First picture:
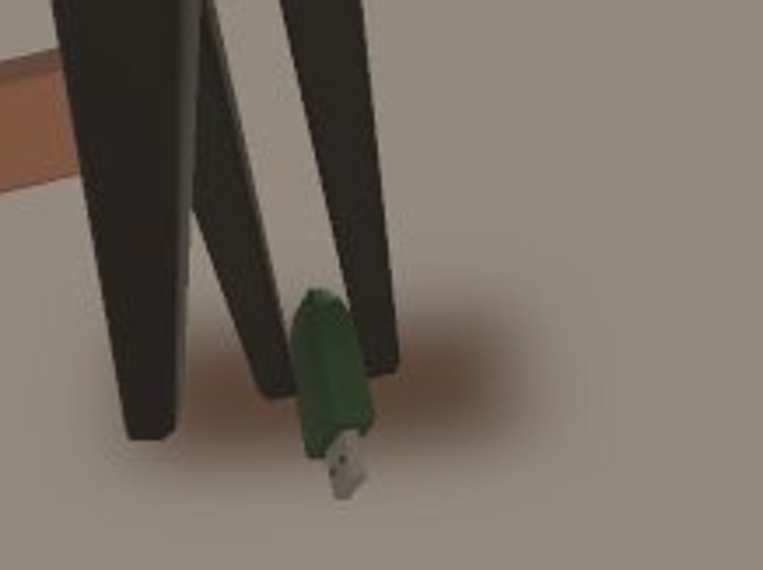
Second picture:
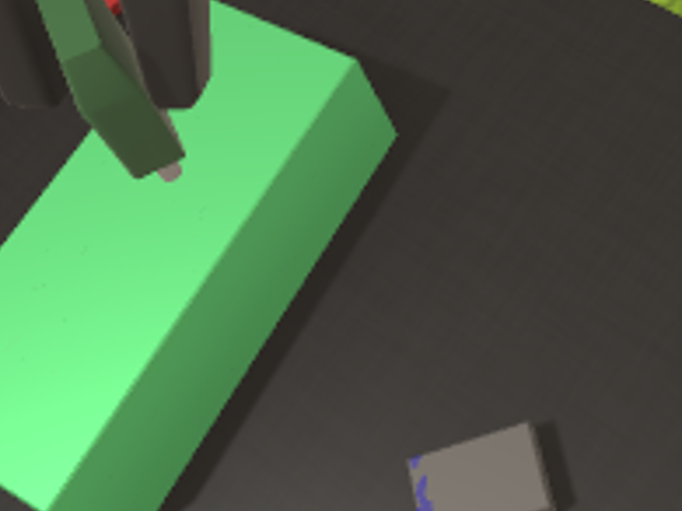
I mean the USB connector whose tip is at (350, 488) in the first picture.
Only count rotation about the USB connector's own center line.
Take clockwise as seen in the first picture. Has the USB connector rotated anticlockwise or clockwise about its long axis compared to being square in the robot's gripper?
Clockwise

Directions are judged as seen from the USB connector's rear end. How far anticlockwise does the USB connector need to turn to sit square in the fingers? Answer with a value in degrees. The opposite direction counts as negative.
-30.2

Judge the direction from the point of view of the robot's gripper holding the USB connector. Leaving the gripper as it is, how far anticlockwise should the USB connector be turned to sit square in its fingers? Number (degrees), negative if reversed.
-30.2

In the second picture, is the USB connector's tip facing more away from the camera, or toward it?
Away

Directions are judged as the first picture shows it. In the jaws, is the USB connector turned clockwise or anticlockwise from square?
Clockwise
